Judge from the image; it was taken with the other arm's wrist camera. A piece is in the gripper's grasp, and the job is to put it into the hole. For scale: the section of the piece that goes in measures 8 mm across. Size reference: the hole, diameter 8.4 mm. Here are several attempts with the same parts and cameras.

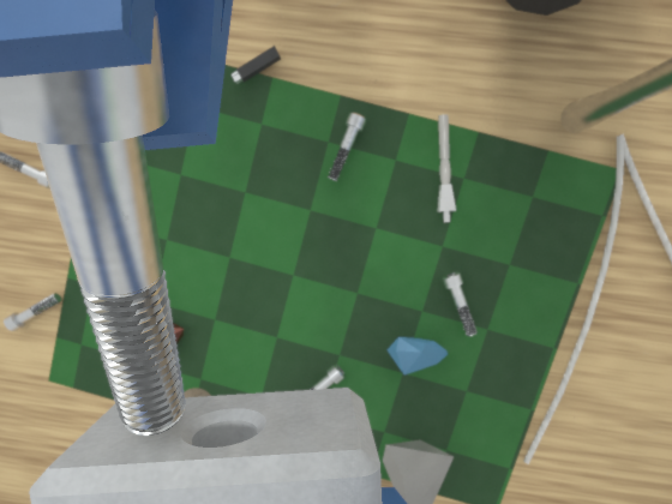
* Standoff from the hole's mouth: 3 mm

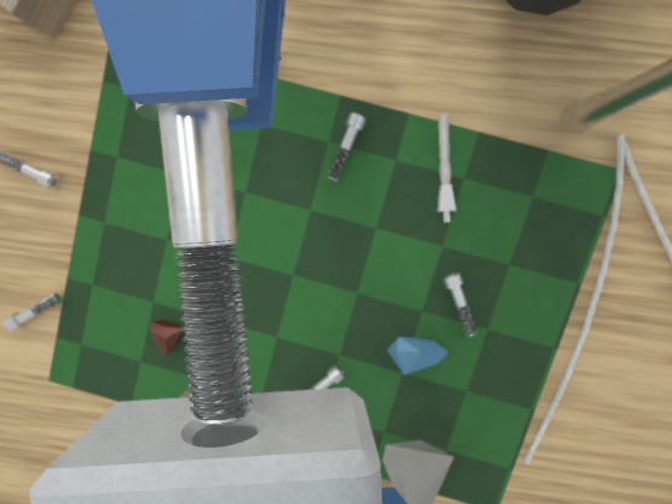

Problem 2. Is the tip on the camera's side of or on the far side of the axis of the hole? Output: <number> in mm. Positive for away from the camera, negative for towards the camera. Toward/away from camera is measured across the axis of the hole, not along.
0

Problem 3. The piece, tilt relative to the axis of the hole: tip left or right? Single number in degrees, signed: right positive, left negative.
0
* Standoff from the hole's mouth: 2 mm

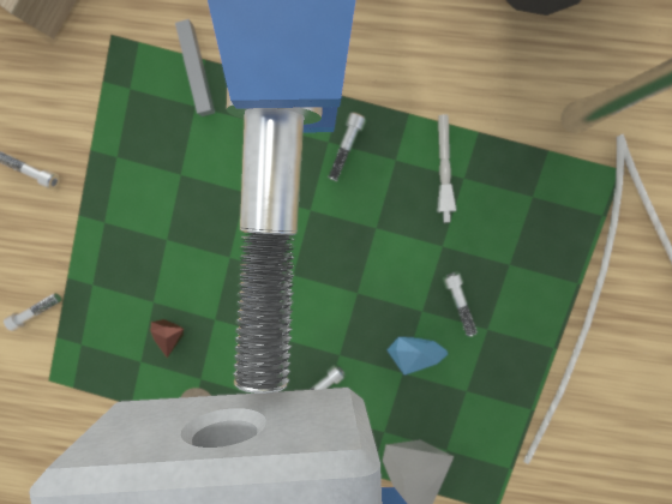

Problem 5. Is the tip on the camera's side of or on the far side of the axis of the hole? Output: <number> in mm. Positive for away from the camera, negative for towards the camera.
6

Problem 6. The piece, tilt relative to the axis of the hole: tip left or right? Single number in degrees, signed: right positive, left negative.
-7
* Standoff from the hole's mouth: 3 mm

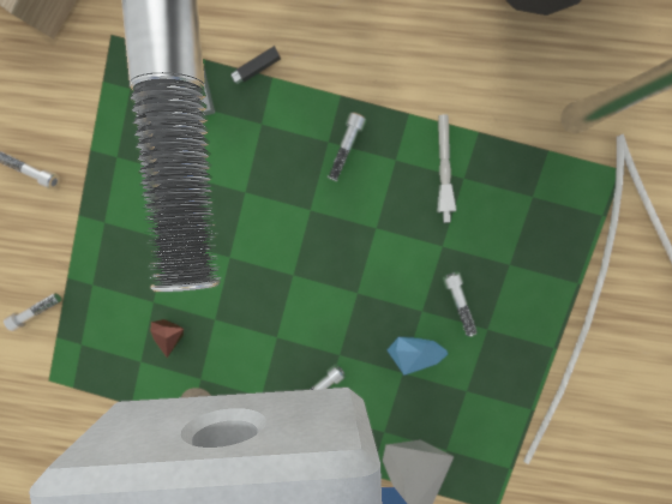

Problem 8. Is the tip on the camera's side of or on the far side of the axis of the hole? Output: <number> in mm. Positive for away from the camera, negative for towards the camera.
-4

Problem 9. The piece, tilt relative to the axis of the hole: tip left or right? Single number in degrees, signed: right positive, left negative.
-1
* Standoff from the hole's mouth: 19 mm

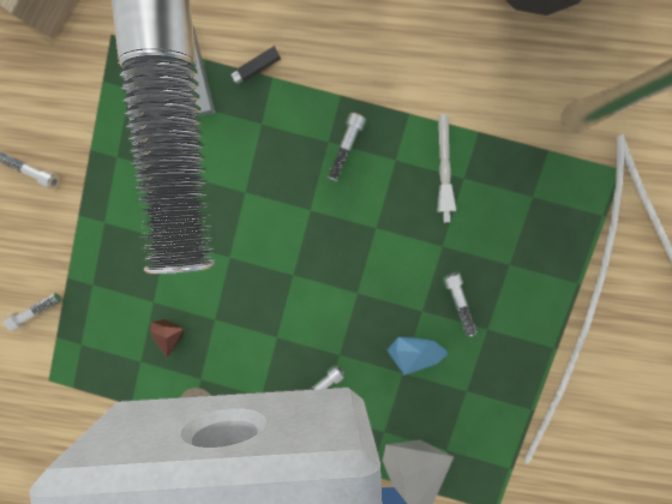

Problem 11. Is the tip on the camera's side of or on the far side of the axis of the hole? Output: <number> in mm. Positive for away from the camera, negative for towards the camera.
-3

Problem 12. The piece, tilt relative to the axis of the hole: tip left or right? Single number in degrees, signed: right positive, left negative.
0
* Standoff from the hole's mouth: 21 mm
